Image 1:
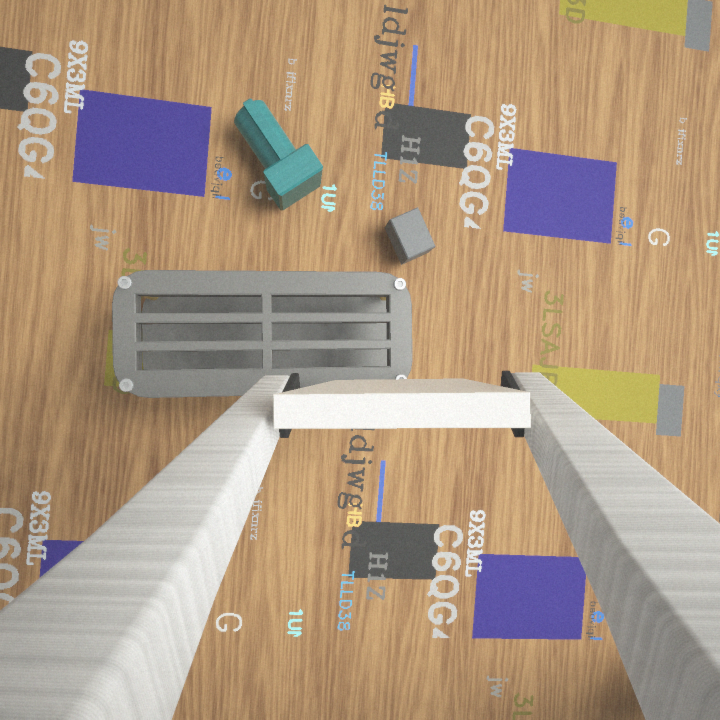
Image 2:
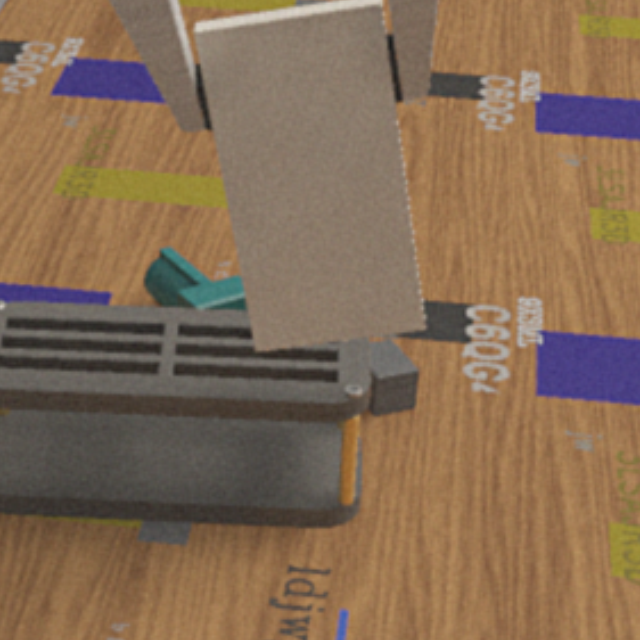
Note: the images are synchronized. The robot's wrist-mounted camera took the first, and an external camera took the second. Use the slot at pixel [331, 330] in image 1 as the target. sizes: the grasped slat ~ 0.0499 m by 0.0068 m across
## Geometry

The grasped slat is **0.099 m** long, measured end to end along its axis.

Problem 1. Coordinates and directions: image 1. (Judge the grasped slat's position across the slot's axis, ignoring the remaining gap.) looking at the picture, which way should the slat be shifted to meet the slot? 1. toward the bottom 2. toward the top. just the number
2

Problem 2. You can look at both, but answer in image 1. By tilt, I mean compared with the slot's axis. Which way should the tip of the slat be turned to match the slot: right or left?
Left

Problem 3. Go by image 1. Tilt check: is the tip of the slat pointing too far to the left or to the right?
right

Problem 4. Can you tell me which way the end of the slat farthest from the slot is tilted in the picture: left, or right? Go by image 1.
Left

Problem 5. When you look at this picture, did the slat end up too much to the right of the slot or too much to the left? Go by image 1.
right

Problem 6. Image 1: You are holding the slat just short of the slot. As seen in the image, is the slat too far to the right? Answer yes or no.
Yes

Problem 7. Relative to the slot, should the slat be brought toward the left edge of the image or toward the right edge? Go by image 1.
It should be brought toward the left edge.
